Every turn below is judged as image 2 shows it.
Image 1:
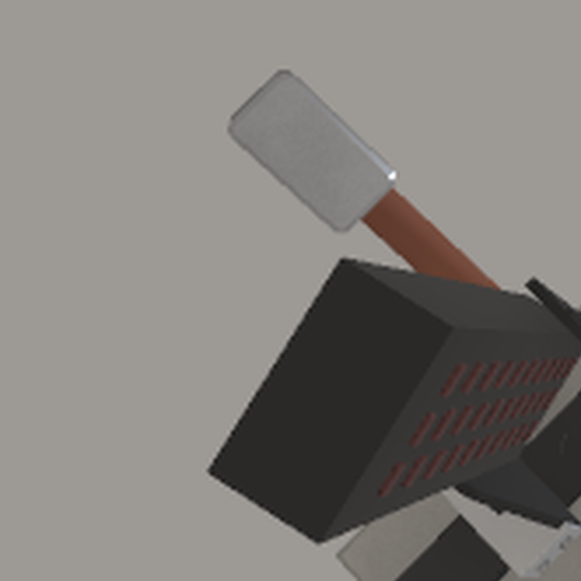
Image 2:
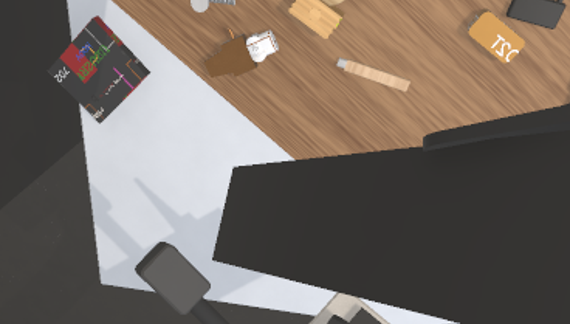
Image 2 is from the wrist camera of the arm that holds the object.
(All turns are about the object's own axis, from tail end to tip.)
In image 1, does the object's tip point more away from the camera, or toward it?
toward

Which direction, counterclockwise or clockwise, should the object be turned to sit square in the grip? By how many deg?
counterclockwise, 12°

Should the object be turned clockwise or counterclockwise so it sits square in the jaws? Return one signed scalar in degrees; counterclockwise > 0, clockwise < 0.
12
